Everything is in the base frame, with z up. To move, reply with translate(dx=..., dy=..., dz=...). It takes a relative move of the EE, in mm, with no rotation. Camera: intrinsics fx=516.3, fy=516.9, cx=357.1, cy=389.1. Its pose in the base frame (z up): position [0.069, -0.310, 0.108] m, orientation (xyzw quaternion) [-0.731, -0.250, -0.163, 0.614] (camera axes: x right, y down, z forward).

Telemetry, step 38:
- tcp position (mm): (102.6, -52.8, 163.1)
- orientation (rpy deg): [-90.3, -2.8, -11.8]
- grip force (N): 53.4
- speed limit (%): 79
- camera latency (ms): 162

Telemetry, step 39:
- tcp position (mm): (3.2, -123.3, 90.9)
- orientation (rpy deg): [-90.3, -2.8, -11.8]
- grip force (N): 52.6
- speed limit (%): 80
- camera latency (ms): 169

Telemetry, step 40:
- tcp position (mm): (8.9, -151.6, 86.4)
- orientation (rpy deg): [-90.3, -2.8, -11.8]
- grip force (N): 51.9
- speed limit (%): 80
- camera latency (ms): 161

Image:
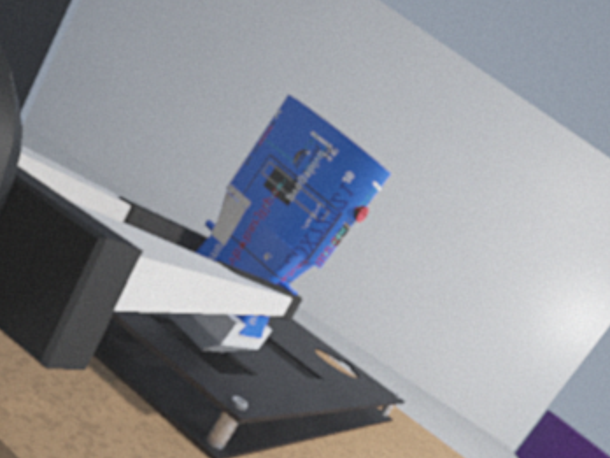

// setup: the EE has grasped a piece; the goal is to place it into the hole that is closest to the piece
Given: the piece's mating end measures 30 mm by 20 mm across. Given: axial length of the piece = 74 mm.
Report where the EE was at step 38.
(102.6, -52.8, 163.1)
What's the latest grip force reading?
51.9 N
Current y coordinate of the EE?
-151.6
